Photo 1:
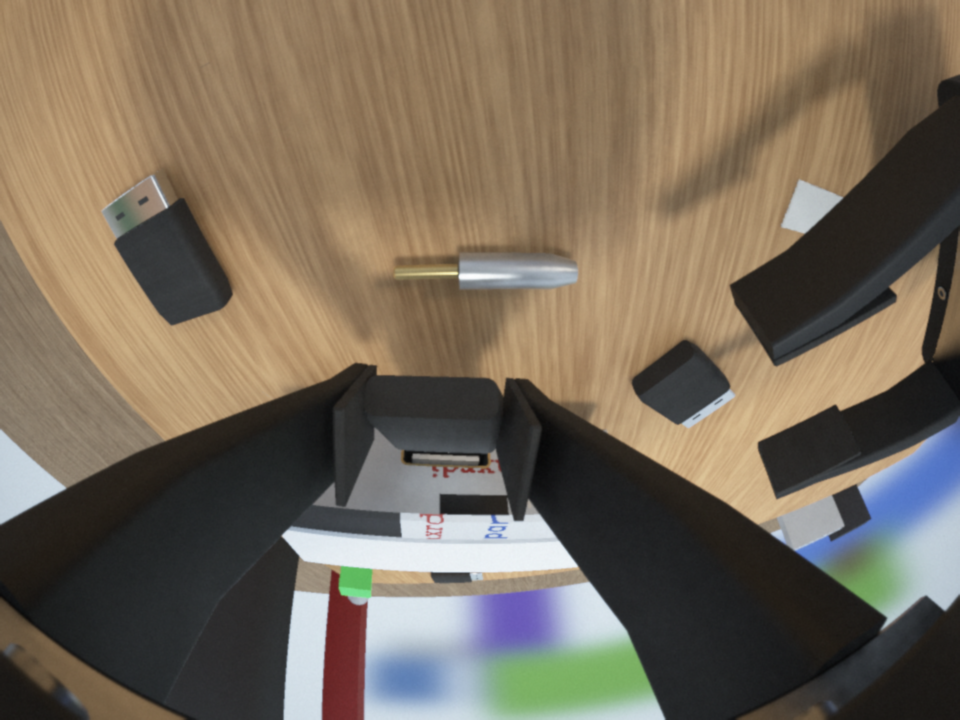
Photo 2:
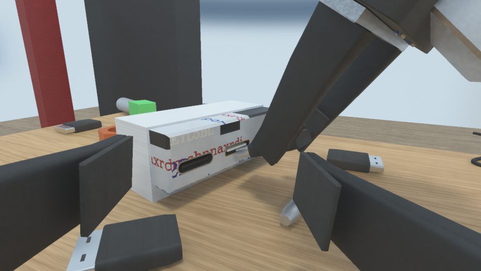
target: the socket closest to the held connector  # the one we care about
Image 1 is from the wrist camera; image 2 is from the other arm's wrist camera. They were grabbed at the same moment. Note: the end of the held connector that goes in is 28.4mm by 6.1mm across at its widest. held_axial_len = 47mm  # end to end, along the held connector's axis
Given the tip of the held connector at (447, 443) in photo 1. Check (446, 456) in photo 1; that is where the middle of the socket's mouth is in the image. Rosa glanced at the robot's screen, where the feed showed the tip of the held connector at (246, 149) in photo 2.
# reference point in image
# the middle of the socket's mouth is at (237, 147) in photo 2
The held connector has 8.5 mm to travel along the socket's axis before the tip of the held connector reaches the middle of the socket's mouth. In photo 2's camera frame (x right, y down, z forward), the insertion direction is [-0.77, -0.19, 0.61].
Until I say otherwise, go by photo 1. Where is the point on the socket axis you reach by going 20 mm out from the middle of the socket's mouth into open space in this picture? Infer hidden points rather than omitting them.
(450, 422)
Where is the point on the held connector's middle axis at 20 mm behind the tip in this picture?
(442, 428)
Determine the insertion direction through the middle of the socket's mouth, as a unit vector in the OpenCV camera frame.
[-0.13, 0.71, 0.70]
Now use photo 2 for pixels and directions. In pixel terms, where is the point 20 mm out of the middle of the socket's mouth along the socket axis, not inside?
(258, 153)
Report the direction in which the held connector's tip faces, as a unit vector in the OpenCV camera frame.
[-0.81, 0.20, 0.55]
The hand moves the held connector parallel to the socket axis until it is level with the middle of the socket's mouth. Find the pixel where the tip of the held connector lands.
(237, 147)
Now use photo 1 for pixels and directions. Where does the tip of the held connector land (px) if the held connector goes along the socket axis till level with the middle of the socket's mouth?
(446, 456)
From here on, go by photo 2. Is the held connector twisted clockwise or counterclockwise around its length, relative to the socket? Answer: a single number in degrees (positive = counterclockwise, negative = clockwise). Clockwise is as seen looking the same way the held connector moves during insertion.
-3
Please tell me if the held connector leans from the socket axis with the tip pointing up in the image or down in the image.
down
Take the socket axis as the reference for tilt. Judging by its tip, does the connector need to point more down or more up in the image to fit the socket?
up
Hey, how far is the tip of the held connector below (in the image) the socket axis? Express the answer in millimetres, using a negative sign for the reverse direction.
0.0
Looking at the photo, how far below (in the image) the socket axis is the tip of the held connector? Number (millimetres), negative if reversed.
0.0
